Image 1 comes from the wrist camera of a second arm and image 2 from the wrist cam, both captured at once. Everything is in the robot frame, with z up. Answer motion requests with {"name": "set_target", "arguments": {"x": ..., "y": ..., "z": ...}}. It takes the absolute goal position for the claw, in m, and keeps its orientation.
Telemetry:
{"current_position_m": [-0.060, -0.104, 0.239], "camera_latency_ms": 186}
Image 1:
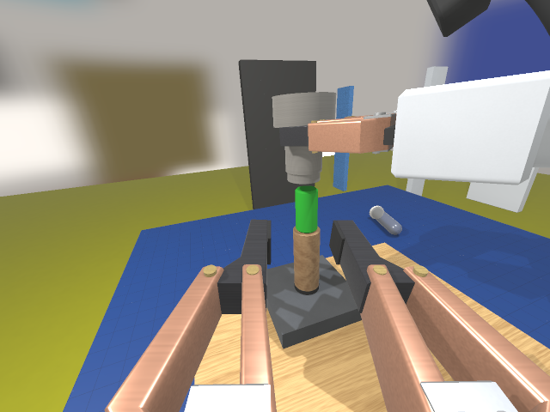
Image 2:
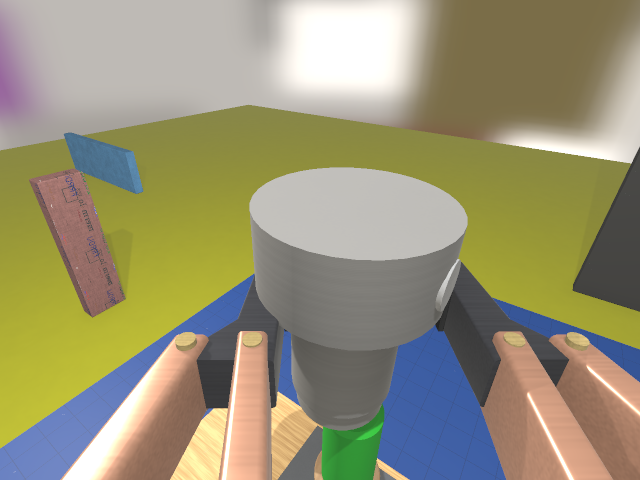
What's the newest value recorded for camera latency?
186 ms
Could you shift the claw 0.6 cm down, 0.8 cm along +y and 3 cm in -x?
{"name": "set_target", "arguments": {"x": -0.090, "y": -0.096, "z": 0.233}}
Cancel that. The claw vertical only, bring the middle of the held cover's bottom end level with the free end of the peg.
{"name": "set_target", "arguments": {"x": -0.060, "y": -0.104, "z": 0.227}}
